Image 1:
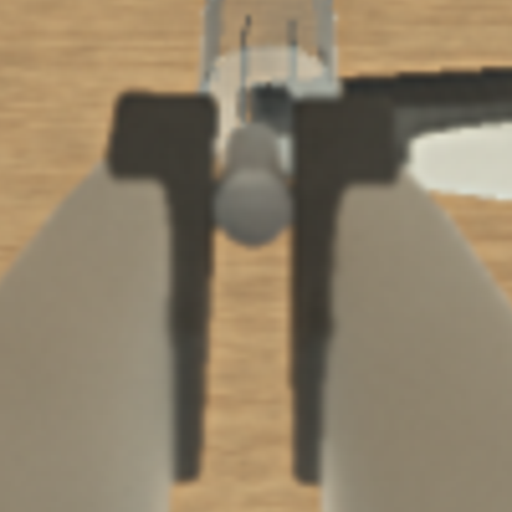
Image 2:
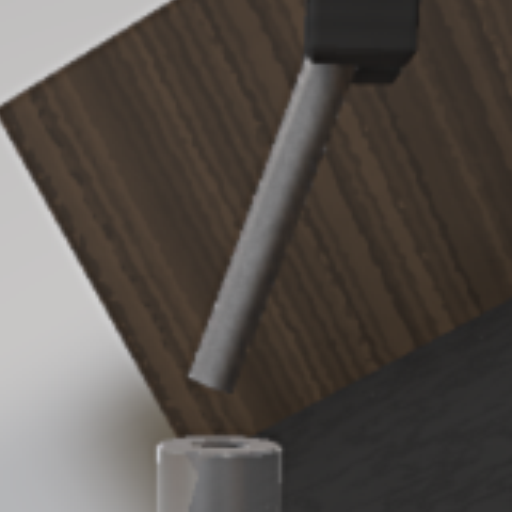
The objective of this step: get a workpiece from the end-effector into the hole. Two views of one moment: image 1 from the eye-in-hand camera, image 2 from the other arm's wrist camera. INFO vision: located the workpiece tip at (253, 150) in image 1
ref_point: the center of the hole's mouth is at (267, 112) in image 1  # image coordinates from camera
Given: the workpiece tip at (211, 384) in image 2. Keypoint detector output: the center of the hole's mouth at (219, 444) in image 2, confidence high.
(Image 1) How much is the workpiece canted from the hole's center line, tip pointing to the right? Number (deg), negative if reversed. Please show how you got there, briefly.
Tip at (253, 150)
30 mm back along its center line: (253, 182)
If it were straight, that would be at (249, 309)
The difference has a component of 2.0 px to the right
At about 12.52 px/mm, that's 2.0 / 12.52 = 0.2 mm
Its back end leans asin(0.2 / 30) = 0° that way
Final answer: 0

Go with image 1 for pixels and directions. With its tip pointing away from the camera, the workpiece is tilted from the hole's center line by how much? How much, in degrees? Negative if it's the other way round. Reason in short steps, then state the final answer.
If it were straight, the workpiece would be seen about 25° from end-on
It's seen about 5° from end-on
Its back end leans 25 - 5 = 20° nearer to the camera, so its tip points further from the camera
Final answer: 20

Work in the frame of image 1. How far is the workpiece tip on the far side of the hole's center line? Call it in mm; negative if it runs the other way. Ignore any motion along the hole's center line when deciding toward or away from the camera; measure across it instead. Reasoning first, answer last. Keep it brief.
Image 1: tip at (253, 150), hole at (267, 112)
Image 2: tip at (211, 384), hole at (219, 444)
Let g be the gap along the axis, d the offset away from image 1's camera, and s the offset to the right in image 1
s ≈ -1.4 mm
In image 1 it looks 3.7 mm out along the axis: 0.41 g + 0.91 d + 0.01 s = 3.7
In image 2 it looks 6.7 mm out along the axis: 0.99 g - 0.14 s = 6.7
Solving: g = 6.6 mm, d = 1.1 mm
Final answer: 1.1
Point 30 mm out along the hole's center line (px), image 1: (266, 258)
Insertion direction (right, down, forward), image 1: [-0.01, -0.46, 0.89]
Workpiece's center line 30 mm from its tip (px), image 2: (310, 119)
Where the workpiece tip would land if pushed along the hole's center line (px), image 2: (210, 442)
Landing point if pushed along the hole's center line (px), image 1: (253, 121)
